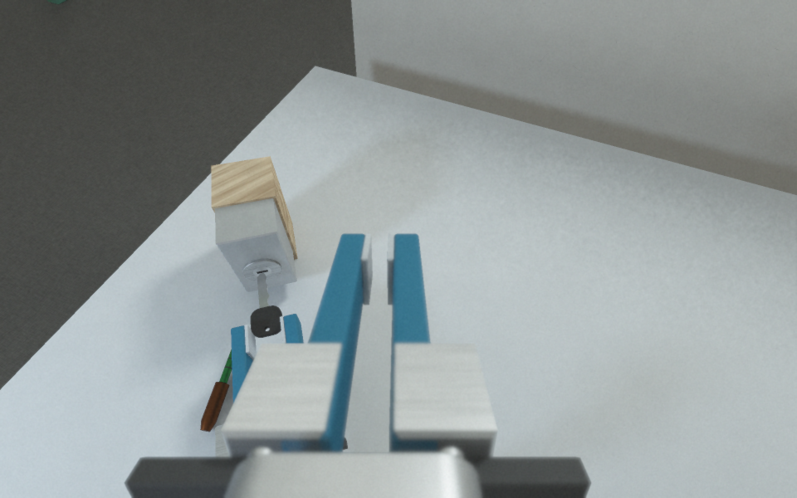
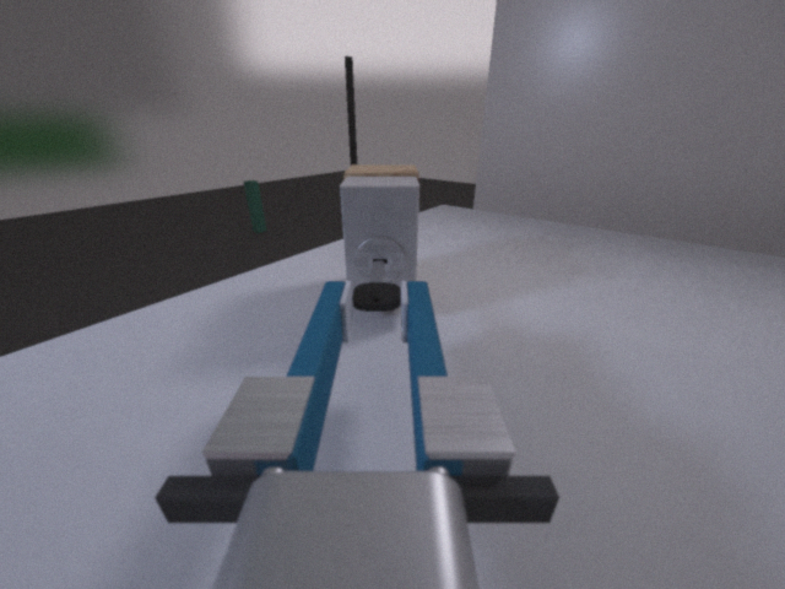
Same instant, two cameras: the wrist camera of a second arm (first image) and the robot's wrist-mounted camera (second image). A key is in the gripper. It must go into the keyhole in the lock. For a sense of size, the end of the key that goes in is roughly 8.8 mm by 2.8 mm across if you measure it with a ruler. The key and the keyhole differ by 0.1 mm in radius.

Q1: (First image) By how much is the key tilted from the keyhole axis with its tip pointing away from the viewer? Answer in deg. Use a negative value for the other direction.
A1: 0

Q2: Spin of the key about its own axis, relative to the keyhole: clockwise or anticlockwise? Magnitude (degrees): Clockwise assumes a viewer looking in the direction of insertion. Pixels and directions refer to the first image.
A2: 0 deg
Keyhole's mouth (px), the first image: (262, 271)
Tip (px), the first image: (262, 274)
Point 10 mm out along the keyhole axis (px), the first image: (263, 281)
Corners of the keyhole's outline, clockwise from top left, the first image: (256, 272), (267, 269), (268, 271), (257, 273)
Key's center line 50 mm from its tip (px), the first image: (267, 328)
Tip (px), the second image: (379, 262)
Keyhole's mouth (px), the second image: (380, 261)
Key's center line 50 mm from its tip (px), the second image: (376, 301)
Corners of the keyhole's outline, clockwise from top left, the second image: (372, 259), (387, 259), (387, 263), (372, 263)
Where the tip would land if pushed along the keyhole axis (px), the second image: (380, 261)
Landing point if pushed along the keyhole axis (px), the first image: (262, 271)
